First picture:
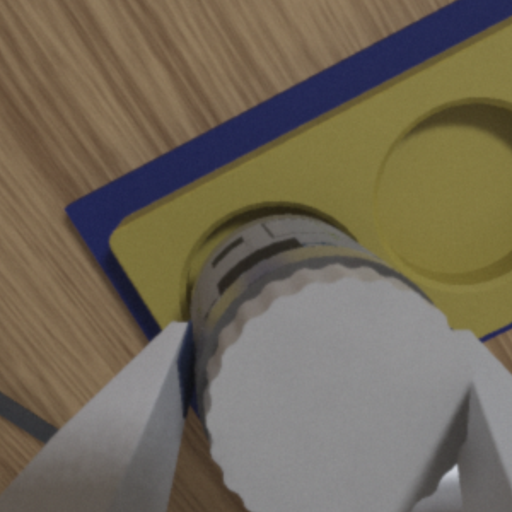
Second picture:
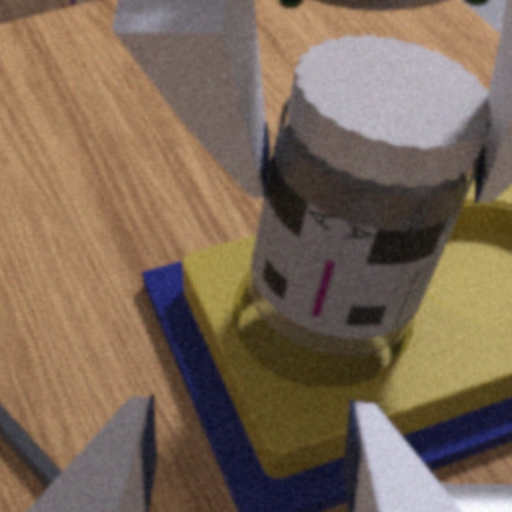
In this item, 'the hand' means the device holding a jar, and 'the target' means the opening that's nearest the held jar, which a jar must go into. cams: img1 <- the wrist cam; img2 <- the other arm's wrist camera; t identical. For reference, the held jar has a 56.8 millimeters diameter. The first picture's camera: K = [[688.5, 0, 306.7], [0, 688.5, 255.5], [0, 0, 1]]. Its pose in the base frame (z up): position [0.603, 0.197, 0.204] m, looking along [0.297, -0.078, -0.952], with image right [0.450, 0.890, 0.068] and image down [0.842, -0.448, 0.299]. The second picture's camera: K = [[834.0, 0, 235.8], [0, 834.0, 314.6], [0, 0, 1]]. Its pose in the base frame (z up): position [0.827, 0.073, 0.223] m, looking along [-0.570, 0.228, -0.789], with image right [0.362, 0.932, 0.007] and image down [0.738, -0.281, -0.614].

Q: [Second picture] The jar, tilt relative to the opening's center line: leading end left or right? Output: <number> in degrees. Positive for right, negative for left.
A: -6
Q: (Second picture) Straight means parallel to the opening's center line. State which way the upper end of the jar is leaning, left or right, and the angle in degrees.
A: Right, 6 degrees
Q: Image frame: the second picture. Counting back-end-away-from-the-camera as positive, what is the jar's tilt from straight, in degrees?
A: 7 degrees
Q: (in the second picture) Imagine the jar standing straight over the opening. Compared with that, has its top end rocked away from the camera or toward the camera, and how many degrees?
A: Away from the camera, 7 degrees.
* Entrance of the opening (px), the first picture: (277, 296)
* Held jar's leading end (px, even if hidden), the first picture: (284, 305)
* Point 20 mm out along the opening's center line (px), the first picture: (279, 320)
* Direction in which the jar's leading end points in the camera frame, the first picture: [-0.18, -0.19, 0.96]
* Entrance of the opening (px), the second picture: (322, 311)
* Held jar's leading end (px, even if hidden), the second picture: (331, 294)
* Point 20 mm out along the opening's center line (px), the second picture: (328, 273)
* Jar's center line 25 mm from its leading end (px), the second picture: (348, 238)
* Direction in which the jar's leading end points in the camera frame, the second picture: [-0.13, 0.68, 0.72]
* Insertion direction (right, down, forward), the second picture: [-0.01, 0.61, 0.79]
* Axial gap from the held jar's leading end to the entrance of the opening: 9.1 mm
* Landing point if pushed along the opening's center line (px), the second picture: (328, 311)
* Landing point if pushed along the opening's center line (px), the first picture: (283, 295)
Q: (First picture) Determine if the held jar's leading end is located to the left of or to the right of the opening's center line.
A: Right
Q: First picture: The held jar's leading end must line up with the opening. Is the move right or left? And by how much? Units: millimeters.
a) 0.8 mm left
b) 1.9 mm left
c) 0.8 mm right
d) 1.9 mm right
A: b
